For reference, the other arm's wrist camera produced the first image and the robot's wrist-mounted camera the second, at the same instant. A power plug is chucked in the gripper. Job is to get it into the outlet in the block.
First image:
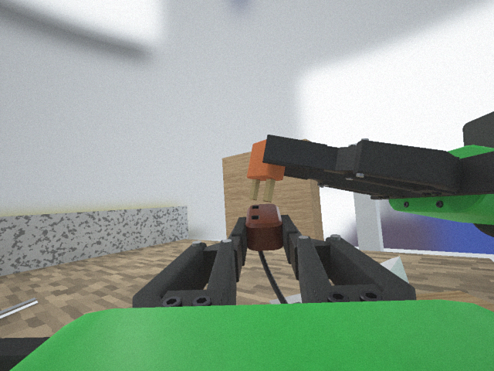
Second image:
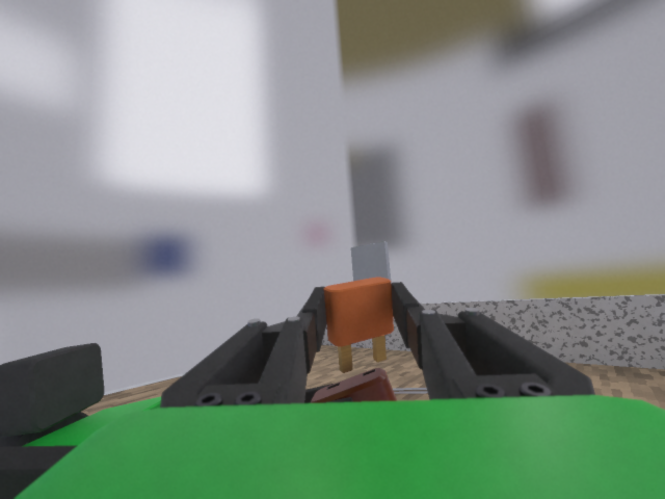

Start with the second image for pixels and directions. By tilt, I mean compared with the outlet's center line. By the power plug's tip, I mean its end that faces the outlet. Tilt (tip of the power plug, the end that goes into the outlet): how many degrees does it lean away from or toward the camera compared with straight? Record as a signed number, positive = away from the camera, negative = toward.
17°

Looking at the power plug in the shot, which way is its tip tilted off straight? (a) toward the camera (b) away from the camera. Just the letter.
b

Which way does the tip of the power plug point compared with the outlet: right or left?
Left

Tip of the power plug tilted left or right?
Left

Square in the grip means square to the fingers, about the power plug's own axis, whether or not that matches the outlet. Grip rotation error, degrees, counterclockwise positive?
+29°

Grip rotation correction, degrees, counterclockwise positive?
-29°

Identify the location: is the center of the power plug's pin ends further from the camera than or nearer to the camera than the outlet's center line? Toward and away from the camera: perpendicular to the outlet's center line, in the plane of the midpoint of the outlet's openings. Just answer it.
nearer

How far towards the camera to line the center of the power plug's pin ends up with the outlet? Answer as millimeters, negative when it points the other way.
-5

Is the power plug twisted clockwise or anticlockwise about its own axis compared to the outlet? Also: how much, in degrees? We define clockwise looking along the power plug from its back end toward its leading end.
29° anticlockwise

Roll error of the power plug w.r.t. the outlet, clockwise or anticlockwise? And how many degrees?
29° anticlockwise

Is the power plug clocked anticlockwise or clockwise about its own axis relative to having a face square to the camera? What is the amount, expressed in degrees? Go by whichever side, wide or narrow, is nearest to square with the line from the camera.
29° anticlockwise
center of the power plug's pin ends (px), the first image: (259,200)
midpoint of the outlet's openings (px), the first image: (255,211)
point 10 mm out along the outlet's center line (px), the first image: (254,199)
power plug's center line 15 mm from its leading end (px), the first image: (262,182)
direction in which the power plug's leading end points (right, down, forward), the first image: [-0.18, 0.98, -0.08]
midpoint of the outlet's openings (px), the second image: (351,379)
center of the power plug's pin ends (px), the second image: (363,365)
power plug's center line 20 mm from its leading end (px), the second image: (361,331)
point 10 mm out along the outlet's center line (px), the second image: (344,362)
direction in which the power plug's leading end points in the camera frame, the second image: [0.08, 0.99, 0.10]
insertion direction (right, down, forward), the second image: [0.37, 0.92, -0.16]
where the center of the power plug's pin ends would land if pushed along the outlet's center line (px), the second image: (367,374)
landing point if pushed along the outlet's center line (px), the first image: (259,207)

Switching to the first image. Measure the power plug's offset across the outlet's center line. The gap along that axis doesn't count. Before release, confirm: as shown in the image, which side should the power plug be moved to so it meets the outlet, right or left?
Left

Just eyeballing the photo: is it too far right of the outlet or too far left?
It's too far right.

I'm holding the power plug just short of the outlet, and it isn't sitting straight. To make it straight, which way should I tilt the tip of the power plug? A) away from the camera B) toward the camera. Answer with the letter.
A

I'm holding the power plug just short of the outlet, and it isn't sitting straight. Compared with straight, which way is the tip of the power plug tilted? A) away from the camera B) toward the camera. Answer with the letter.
B
